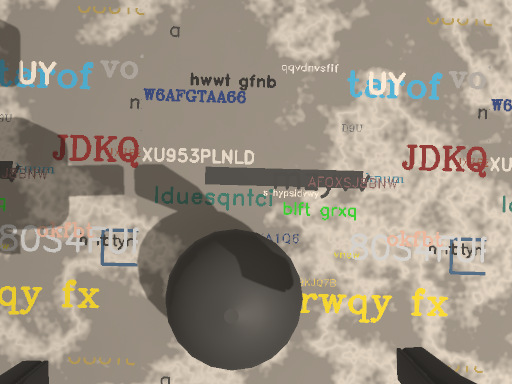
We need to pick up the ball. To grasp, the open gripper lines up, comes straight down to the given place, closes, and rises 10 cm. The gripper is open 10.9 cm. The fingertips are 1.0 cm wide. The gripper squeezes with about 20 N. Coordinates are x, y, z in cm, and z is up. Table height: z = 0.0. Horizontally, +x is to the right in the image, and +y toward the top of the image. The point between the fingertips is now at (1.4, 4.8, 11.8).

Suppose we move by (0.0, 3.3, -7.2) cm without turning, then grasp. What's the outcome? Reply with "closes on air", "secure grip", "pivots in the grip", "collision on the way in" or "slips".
slips

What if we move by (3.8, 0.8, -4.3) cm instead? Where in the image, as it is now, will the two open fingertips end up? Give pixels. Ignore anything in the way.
(191, 310) and (453, 301)

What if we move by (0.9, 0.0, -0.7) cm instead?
(85, 366) and (415, 355)

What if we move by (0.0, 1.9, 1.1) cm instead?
(32, 324) and (408, 312)

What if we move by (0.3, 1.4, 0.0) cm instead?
(58, 331) and (405, 319)

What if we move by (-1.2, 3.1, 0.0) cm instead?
(9, 277) and (357, 266)

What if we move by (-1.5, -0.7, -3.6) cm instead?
(53, 356) and (329, 346)

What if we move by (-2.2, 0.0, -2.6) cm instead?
(22, 346) and (315, 336)
